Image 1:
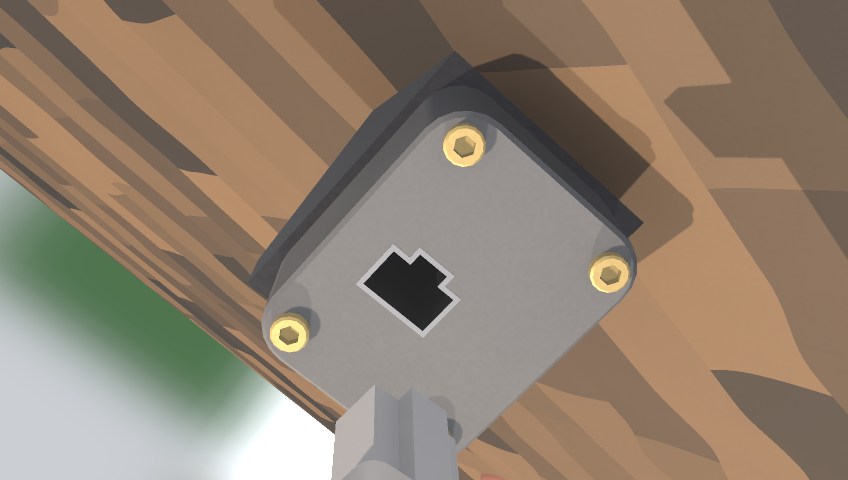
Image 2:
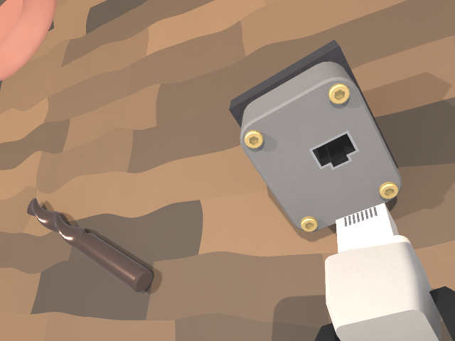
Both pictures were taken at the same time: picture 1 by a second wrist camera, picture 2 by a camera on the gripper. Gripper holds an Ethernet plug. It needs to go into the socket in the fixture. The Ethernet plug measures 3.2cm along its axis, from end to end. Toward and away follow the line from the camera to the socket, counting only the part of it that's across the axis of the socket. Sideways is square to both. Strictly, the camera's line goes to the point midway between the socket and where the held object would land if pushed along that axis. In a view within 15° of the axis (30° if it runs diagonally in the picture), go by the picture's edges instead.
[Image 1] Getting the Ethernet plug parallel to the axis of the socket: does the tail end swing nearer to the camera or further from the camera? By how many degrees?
Nearer, 7 degrees
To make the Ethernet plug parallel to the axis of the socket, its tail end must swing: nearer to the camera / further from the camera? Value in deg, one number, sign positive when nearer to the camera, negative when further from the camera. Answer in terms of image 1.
7
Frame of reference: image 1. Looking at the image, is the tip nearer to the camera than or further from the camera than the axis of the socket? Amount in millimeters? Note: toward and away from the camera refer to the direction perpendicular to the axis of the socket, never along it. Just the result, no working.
Nearer, 0.7 mm
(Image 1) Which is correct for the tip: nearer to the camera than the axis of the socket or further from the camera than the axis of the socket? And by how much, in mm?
Nearer, 0.7 mm
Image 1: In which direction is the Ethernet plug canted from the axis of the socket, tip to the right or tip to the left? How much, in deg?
Left, 2 degrees
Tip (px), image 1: (396, 429)
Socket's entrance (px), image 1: (408, 291)
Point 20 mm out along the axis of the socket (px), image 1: (407, 353)
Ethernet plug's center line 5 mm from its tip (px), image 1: (396, 459)
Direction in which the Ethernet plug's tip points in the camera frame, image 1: [-0.03, -0.46, 0.89]
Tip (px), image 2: (365, 221)
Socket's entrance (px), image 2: (333, 150)
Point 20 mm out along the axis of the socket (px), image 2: (345, 182)
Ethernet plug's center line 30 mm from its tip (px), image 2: (385, 328)
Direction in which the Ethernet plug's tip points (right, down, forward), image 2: [0.20, -0.48, 0.85]
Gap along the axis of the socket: 39.1 mm
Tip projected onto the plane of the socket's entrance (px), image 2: (337, 148)
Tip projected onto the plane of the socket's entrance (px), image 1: (400, 287)
